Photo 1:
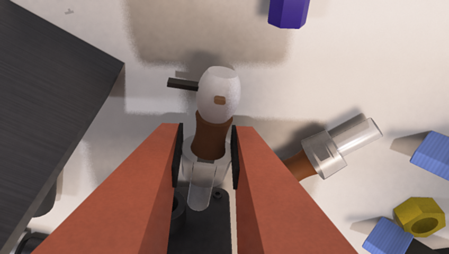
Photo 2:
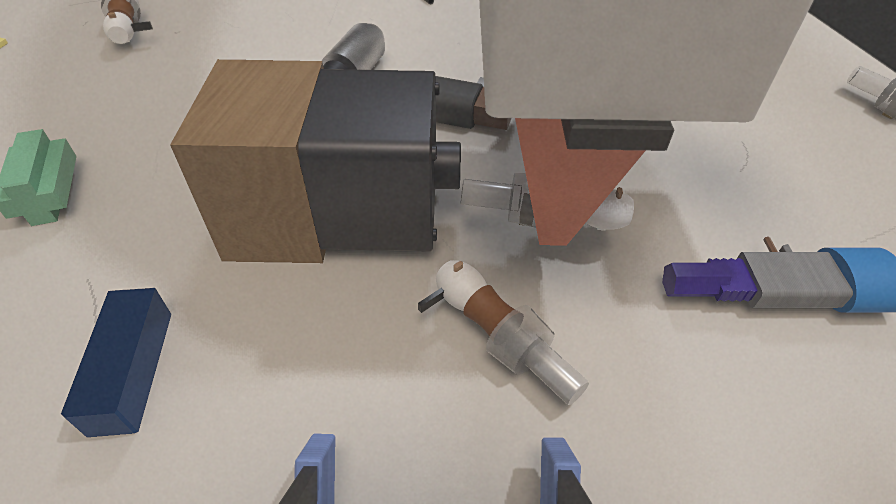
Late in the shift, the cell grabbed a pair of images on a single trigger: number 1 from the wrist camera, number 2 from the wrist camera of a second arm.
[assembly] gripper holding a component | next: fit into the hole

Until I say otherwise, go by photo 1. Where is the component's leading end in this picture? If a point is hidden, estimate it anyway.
[197, 202]
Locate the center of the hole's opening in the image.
[165, 203]
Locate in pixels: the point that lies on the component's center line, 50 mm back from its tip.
[219, 89]
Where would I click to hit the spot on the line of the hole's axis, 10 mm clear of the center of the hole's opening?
[163, 185]
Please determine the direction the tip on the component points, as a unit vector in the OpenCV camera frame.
[-0.18, 0.83, 0.53]
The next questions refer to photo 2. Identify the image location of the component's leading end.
[462, 191]
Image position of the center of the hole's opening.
[460, 165]
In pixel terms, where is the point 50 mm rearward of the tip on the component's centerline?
[612, 209]
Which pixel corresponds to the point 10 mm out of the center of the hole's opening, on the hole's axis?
[488, 166]
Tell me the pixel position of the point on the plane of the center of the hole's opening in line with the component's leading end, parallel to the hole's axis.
[460, 191]
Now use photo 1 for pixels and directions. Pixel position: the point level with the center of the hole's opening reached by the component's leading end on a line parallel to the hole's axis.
[197, 203]
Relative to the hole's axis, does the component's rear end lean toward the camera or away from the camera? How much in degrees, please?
away, 1.2°
